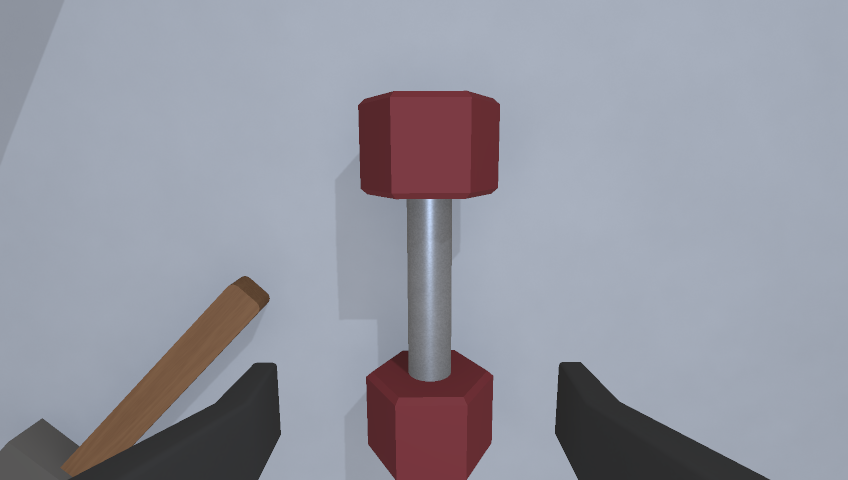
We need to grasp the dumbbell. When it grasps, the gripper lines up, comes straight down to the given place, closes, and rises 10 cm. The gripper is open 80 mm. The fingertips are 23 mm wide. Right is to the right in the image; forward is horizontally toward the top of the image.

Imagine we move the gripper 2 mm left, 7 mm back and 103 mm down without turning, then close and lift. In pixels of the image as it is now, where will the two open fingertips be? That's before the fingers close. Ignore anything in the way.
(335, 307) and (491, 306)

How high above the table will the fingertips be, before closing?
48 mm

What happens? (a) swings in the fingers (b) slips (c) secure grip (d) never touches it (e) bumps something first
d
